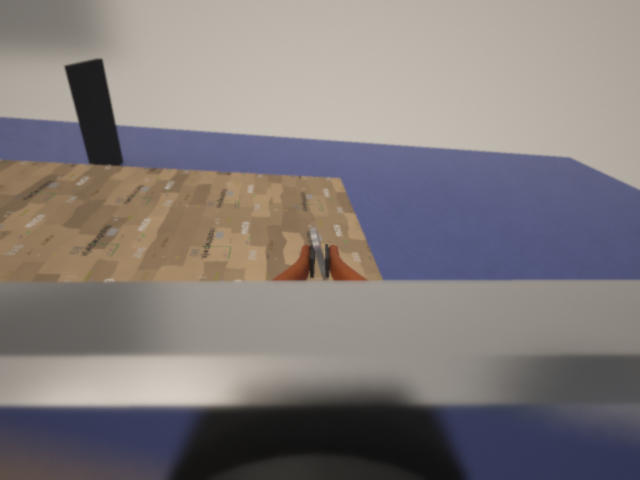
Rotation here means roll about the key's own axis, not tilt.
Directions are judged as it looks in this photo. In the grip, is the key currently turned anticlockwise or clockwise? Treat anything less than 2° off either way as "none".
Anticlockwise
